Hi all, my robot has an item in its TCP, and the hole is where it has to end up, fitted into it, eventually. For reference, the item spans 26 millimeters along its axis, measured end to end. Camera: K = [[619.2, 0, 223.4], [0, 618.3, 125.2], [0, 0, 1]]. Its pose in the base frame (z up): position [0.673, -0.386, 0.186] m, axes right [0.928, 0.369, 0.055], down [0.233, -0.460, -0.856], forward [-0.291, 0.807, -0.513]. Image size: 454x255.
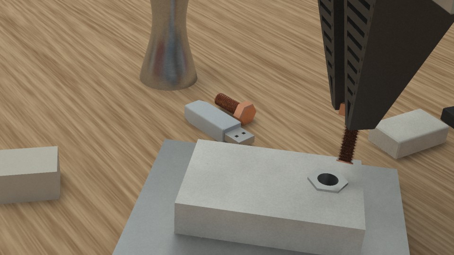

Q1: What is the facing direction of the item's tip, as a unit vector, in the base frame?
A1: [0.02, -0.52, -0.85]
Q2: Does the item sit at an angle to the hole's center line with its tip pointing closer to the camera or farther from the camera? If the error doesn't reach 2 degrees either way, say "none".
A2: closer
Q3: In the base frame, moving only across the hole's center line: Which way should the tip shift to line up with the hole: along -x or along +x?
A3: -x
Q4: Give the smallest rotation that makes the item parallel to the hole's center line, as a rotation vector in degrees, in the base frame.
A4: [32, 1, 0]
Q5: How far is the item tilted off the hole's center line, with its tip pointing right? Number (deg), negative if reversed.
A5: -2
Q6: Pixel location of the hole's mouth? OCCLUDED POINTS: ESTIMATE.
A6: (327, 179)
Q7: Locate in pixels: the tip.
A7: (344, 162)
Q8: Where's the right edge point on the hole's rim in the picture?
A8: (338, 181)
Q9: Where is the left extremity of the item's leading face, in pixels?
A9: (335, 160)
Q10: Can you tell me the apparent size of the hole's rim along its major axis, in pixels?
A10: 21
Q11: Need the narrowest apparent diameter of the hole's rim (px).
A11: 12
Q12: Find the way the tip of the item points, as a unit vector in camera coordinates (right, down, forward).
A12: [-0.22, 0.98, 0.01]
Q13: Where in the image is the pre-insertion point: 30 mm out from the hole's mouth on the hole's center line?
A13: (337, 121)
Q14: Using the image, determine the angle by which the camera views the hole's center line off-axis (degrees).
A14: 55
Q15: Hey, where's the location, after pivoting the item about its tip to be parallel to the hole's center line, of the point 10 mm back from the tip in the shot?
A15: (348, 143)
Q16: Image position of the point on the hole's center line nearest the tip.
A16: (331, 161)
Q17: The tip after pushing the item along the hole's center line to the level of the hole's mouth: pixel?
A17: (341, 180)
